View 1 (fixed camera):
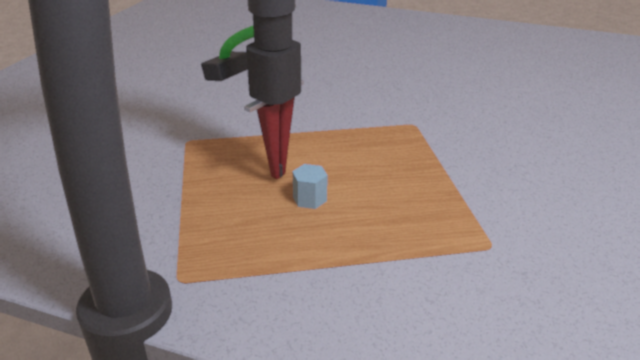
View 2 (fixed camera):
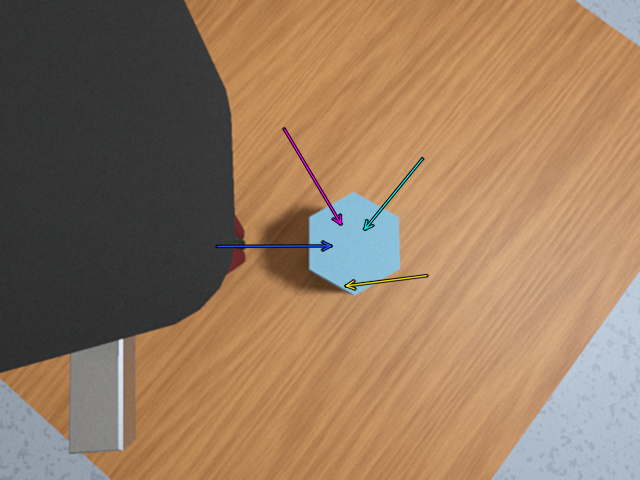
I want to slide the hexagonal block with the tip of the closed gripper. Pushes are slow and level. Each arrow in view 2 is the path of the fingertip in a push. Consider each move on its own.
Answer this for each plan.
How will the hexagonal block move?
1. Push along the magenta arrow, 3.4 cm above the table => It slides along with almost no turn.
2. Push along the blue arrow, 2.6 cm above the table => It slides along with almost no turn.
